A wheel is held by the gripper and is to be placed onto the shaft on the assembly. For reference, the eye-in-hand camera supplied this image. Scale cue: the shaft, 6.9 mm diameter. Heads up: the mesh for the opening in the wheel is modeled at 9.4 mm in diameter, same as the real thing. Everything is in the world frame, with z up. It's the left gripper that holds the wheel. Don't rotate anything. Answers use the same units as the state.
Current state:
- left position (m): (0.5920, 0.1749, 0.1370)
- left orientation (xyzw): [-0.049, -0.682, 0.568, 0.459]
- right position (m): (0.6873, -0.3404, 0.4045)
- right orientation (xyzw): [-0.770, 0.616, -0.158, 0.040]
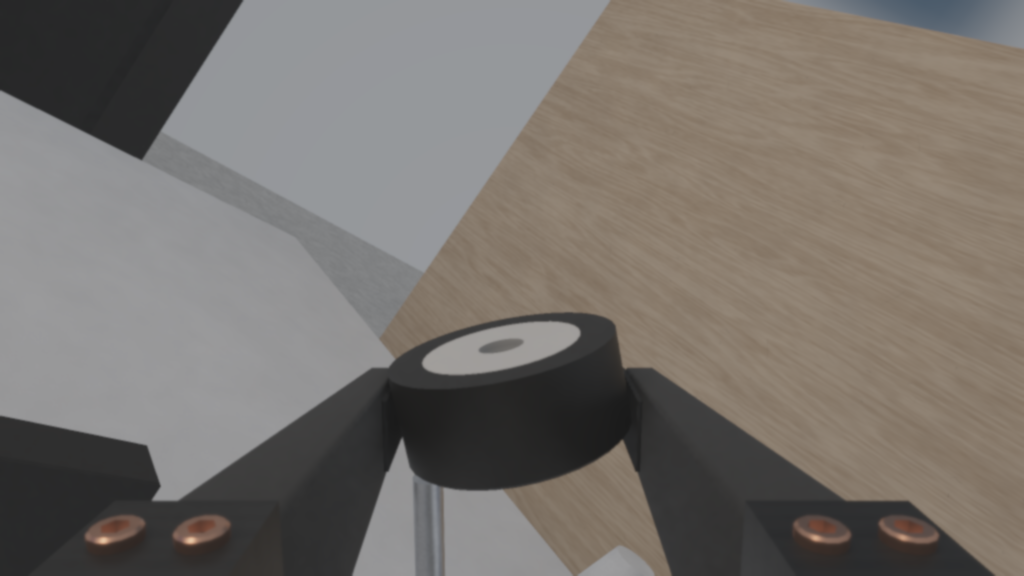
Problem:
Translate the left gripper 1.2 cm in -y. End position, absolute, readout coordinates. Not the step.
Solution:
(0.5920, 0.1629, 0.1370)
